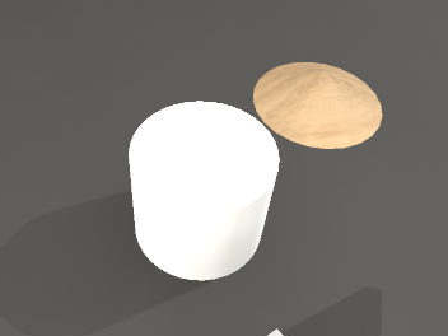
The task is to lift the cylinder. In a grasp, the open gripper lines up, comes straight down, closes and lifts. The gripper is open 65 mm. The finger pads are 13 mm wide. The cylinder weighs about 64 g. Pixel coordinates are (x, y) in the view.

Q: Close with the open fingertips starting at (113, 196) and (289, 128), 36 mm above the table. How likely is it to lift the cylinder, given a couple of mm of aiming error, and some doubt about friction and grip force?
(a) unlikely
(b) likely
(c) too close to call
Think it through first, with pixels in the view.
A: Way in: clear.
The fingers overlap it by 4 mm from their tips.
Width at the pads: 46 mm
Once gripped, the pads press on it head-on.
Weight: about 64 g
Center of mass: (200, 190), 1 mm horizontally from the middle of where it's gripped
The pads can hold that.
Answer: b
